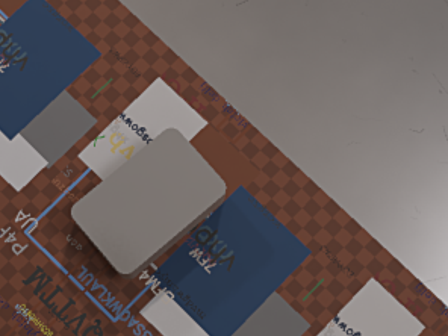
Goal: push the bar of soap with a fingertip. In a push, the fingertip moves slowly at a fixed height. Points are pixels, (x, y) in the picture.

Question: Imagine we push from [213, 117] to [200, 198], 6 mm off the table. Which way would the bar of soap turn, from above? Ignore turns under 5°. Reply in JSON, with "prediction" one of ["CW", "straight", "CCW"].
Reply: {"prediction": "CW"}
